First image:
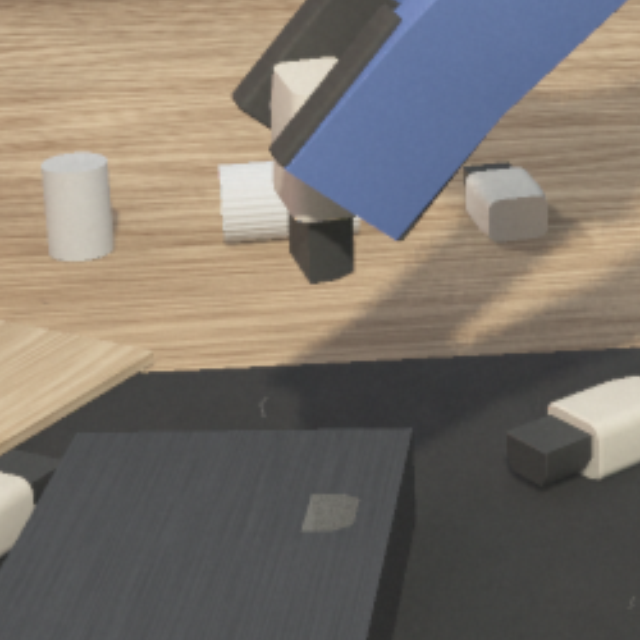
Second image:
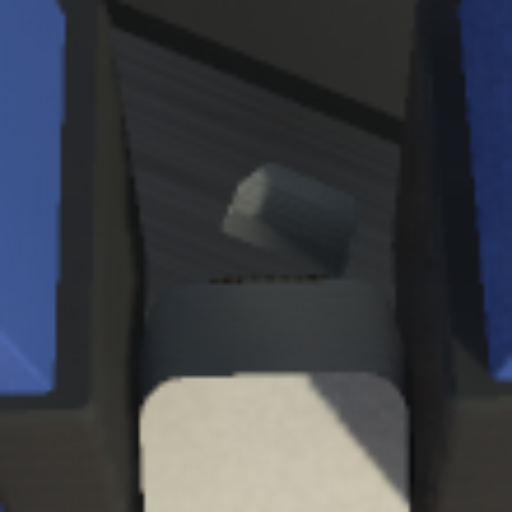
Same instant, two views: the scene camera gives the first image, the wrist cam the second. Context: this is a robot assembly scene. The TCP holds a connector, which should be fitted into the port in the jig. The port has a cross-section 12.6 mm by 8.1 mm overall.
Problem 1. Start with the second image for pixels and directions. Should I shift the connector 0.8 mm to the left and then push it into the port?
Not yet. Swing the connector's tail end 4.7° to the left, pivoting on its tip. Roll it 23.6° clockwise, as seen from its tail end. Then make that move, and slide it straight in.
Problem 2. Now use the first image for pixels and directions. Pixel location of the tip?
(323, 265)
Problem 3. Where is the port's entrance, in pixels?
(331, 512)
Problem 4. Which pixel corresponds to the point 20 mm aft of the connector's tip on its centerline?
(320, 148)
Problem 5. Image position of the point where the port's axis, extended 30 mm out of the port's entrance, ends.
(322, 343)
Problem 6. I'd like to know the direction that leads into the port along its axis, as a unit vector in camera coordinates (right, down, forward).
[-0.02, 0.95, 0.30]
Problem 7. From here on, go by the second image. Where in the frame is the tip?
(271, 326)
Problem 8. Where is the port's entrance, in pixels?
(296, 217)
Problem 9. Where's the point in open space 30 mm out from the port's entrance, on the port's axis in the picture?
(273, 289)
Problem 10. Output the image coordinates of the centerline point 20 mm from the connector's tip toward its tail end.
(273, 407)
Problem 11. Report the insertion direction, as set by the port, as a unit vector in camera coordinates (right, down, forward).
[0.06, -0.25, 0.97]
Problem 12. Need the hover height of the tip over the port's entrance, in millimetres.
43.5
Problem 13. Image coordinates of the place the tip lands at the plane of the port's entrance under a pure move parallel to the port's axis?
(304, 212)
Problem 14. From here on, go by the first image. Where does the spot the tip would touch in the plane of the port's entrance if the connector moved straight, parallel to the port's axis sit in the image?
(335, 513)
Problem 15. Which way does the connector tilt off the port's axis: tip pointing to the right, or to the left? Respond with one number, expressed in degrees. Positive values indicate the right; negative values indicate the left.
-1.3
